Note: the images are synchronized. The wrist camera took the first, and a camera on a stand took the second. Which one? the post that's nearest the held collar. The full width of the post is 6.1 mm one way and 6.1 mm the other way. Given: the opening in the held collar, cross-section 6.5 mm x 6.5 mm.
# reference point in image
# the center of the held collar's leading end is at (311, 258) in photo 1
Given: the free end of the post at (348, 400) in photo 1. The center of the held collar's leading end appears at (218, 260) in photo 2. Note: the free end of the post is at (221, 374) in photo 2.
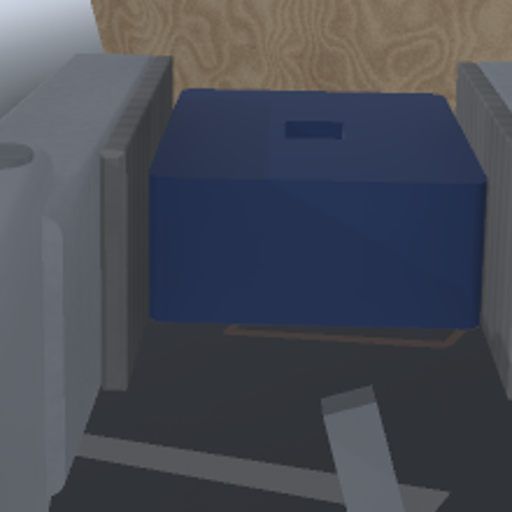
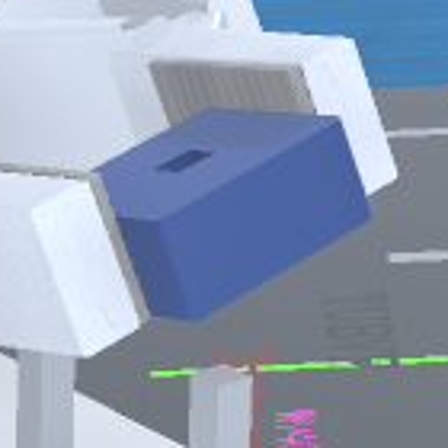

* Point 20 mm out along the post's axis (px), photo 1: (303, 226)
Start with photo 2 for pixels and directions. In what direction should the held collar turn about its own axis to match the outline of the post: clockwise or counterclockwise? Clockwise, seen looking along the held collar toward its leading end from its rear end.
Counterclockwise
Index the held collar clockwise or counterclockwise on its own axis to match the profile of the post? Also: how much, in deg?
Counterclockwise, 2°
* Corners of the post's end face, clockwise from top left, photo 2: (190, 373), (224, 363), (252, 376), (218, 386)
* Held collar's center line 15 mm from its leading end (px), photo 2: (183, 161)
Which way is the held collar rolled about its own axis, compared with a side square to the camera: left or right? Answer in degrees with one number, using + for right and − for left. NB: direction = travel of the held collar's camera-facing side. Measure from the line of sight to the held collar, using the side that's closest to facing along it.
31
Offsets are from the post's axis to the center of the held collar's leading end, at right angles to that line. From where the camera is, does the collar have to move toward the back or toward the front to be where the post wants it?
front
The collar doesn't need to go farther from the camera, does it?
No, it doesn't.
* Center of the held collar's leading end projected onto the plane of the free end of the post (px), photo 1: (348, 404)
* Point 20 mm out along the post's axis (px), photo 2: (225, 238)
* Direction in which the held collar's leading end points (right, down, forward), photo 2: [0.30, 0.91, 0.28]
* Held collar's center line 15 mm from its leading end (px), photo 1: (314, 129)
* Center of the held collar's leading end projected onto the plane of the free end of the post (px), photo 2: (215, 371)
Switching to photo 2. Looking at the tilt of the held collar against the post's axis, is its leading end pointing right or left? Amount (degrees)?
Right, 20°
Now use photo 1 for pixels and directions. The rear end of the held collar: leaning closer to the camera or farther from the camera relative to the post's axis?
Closer
